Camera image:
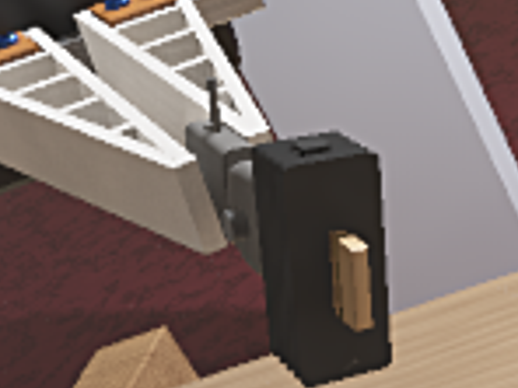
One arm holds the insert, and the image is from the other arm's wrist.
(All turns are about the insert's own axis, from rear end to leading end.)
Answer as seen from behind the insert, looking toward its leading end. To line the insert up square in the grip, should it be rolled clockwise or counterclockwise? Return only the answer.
Clockwise
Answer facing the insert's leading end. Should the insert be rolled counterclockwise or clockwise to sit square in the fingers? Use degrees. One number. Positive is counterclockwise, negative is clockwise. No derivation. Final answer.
13
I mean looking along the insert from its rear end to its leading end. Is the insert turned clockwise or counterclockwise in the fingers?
Counterclockwise
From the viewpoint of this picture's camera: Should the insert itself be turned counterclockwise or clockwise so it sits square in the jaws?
Counterclockwise
